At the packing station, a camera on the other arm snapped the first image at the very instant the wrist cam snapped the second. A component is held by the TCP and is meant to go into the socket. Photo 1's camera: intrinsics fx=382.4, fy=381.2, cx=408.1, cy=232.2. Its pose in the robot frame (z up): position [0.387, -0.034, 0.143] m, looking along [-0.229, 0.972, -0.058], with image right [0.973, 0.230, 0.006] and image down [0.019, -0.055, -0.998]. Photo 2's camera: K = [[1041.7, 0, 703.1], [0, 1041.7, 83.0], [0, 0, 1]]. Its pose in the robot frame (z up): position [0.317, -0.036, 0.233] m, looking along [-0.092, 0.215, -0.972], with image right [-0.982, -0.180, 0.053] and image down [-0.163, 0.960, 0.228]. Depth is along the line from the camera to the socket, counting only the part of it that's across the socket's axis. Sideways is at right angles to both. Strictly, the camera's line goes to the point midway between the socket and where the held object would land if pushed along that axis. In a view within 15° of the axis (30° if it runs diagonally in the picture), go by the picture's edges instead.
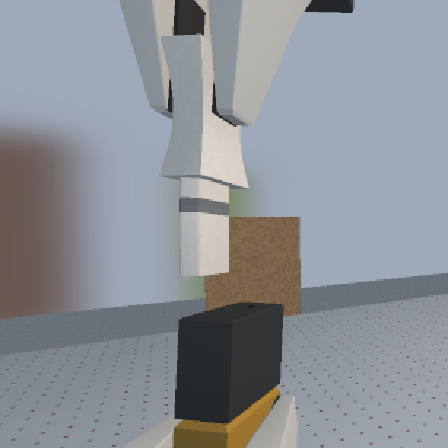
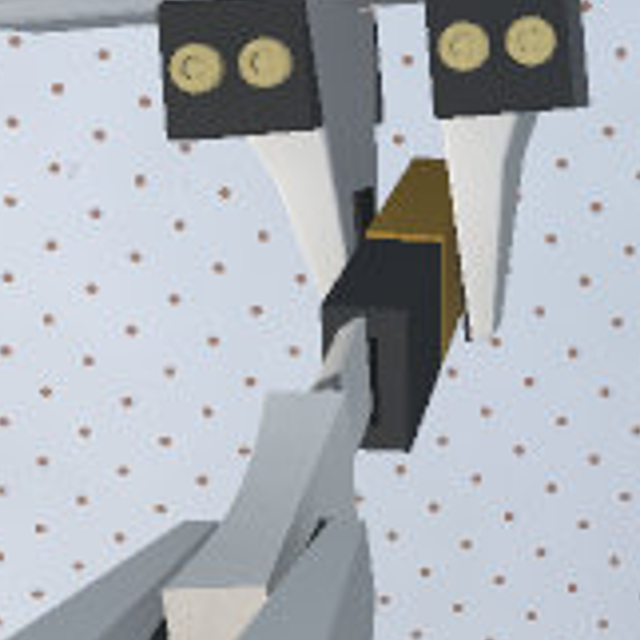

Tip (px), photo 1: [208, 274]
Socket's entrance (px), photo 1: [237, 309]
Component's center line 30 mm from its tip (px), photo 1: [209, 105]
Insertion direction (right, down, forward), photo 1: [-0.04, 1.00, -0.02]
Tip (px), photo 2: [355, 363]
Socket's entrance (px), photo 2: [365, 382]
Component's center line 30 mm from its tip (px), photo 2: [264, 583]
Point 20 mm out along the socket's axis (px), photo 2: [306, 505]
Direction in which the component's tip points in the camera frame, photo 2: [-0.08, -0.31, 0.95]
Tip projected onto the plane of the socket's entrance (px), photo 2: [375, 325]
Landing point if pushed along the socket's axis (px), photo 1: [206, 316]

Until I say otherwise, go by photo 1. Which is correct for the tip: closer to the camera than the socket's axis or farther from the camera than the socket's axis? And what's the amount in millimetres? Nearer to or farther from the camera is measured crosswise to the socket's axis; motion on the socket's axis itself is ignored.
Closer, 5.6 mm

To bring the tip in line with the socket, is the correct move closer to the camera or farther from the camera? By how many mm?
Farther, 5.6 mm

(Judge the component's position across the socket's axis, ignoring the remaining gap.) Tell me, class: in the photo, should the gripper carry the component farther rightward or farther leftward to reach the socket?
It should carry it farther rightward.

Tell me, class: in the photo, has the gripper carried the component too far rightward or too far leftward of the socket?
It has carried it too far leftward.

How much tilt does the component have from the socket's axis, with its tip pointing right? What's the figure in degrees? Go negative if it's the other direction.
2

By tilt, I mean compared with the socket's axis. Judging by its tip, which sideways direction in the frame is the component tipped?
Right

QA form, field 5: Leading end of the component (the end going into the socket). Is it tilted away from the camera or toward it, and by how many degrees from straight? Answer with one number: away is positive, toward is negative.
-2°

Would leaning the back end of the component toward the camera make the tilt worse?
No
